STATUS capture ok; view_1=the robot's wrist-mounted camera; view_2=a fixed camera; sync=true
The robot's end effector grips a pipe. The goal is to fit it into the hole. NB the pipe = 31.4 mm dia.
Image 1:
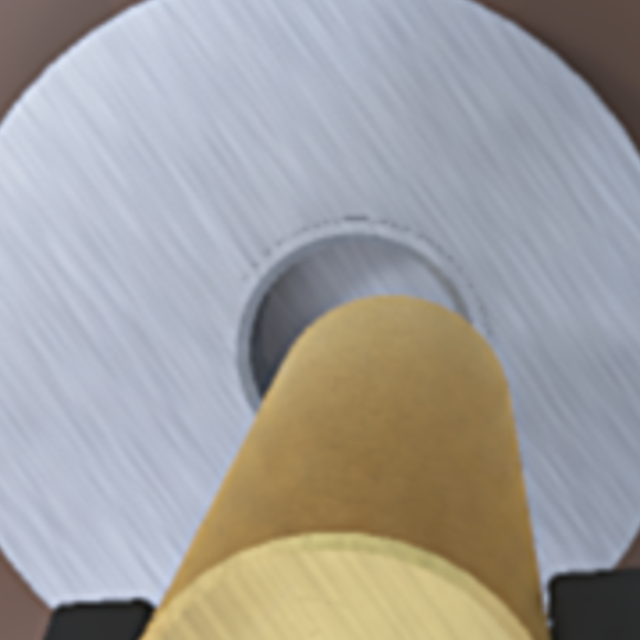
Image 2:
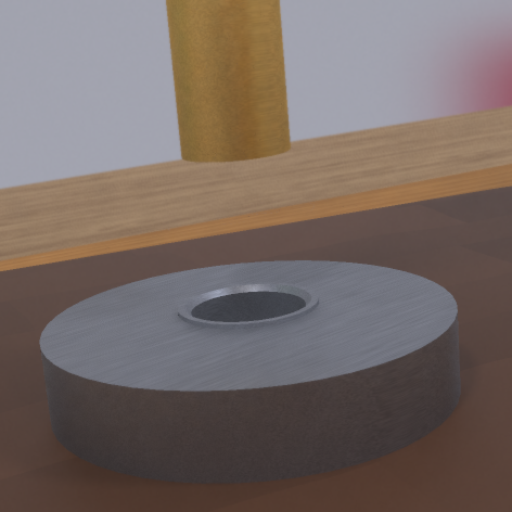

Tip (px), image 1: (392, 413)
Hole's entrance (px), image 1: (355, 352)
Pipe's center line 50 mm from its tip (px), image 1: (377, 508)
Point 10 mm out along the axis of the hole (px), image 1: (352, 364)
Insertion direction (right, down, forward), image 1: [0.05, -0.07, 1.00]
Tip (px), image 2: (235, 152)
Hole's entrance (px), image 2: (247, 302)
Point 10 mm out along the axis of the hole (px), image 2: (244, 268)
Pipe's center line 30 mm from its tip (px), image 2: (226, 46)
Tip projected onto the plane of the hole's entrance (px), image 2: (248, 295)
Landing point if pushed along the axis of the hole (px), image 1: (400, 358)
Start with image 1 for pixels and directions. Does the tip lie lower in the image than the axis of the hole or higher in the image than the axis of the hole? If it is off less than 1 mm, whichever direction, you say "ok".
ok
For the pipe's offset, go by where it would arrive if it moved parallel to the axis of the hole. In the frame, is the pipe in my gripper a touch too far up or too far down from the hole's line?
down
